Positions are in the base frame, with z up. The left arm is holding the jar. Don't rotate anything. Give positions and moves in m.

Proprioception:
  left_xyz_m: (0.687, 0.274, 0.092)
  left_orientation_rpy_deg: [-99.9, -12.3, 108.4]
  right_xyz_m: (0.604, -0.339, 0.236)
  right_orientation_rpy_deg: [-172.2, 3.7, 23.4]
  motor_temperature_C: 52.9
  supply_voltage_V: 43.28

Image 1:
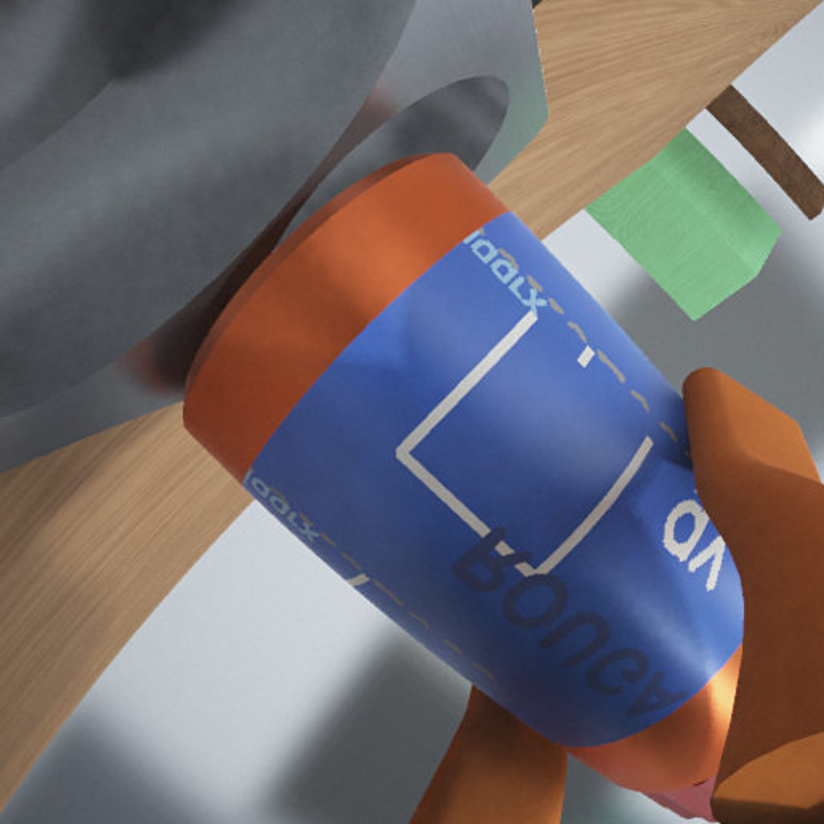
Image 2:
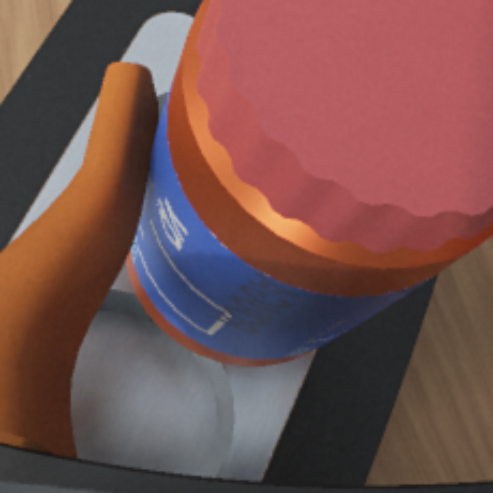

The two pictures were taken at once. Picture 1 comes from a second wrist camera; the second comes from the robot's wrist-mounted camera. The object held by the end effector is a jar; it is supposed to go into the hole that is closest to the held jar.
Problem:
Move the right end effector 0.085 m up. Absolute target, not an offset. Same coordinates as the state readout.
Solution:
(0.604, -0.339, 0.321)
